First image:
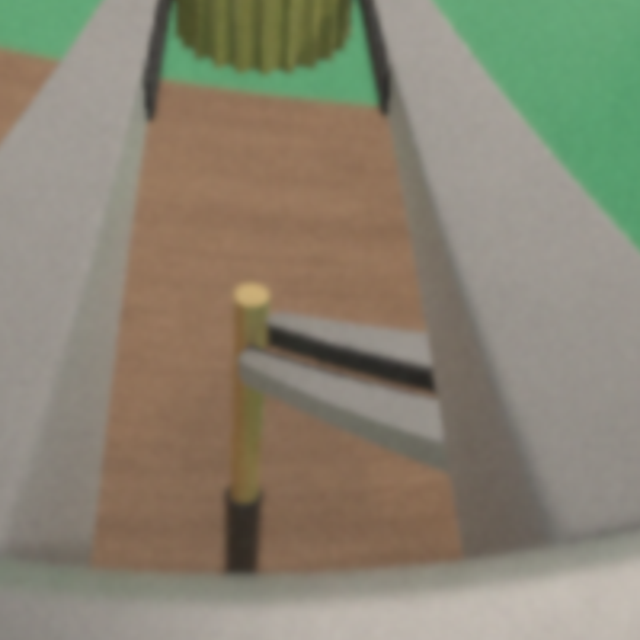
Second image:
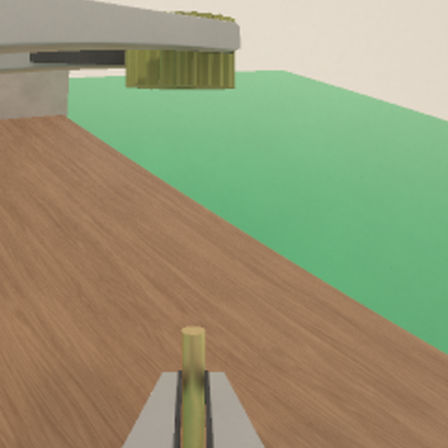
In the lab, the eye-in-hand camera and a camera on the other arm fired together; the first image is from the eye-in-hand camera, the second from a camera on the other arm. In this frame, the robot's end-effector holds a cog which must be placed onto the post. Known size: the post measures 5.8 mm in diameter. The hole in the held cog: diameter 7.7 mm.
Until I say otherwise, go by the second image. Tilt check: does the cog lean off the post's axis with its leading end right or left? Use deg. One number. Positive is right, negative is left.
0
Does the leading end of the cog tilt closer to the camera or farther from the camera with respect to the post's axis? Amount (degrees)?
0 degrees
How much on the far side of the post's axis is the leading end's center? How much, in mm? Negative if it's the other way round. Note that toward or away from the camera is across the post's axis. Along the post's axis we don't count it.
-2
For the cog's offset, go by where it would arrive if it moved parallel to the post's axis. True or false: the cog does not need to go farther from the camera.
False
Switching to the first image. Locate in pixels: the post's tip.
(251, 294)
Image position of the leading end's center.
(262, 30)
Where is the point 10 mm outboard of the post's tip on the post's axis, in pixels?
(253, 255)
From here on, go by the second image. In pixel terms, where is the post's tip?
(193, 330)
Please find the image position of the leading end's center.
(180, 87)
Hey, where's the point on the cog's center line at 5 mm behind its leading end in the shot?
(180, 65)
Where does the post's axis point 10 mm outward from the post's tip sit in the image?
(193, 291)
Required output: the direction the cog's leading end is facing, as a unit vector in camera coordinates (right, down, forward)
[-0.01, 1.00, 0.00]
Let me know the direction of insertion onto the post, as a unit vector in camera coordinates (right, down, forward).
[0.00, 1.00, 0.00]
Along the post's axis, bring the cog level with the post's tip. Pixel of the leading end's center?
(180, 332)
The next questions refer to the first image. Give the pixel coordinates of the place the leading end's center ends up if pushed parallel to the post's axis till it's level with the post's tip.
(252, 308)
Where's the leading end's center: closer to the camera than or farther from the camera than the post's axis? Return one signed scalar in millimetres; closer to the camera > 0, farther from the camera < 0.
3
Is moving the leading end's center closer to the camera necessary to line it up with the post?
No
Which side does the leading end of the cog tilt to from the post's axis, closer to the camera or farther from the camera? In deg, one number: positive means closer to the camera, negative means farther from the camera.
1
